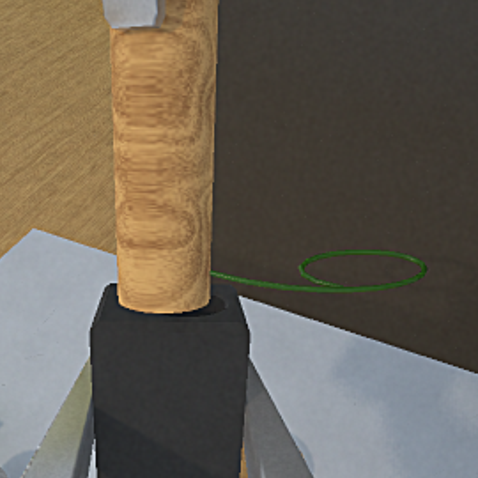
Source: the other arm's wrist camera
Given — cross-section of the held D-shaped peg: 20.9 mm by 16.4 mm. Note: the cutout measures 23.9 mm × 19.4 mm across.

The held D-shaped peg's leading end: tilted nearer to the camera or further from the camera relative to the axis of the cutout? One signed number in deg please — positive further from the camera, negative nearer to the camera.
-3

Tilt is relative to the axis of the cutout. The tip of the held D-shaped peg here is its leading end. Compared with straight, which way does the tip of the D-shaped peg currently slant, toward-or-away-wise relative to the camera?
Toward the camera

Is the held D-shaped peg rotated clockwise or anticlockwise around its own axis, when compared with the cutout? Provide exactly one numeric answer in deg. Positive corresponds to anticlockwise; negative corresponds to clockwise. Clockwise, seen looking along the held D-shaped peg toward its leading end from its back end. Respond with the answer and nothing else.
-21

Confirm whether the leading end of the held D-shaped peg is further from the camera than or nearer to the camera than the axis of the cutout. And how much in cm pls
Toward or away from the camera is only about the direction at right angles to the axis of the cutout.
nearer, 3.4 cm

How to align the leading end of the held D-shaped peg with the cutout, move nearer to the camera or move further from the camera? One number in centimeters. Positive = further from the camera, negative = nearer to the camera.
3.4

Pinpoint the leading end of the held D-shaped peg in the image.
(163,298)

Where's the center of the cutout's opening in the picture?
(185,301)

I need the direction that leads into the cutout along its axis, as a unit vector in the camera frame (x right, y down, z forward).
[0.00, 0.92, 0.40]

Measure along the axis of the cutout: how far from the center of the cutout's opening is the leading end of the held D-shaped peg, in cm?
1.3 cm

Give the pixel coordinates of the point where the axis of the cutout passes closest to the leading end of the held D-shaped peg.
(186,259)

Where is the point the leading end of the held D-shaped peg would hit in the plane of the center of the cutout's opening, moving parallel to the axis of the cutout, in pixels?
(163,349)

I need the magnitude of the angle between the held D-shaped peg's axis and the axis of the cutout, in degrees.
3°
